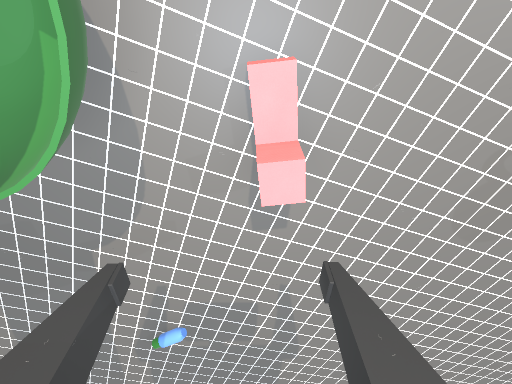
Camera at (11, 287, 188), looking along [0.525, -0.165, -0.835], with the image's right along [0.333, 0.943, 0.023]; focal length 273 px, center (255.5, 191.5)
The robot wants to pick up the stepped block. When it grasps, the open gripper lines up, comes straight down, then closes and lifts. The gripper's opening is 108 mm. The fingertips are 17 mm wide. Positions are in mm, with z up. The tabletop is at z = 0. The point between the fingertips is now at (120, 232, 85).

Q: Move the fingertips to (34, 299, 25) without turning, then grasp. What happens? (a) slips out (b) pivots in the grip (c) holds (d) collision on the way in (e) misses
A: e

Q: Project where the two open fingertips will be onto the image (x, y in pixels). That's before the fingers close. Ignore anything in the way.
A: (184, 51) and (385, 53)

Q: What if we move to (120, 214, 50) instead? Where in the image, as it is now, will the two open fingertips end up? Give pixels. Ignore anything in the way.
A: (123, 238) and (283, 237)

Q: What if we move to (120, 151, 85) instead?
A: (11, 305) and (191, 303)

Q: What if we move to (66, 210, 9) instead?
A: (95, 143) and (250, 144)
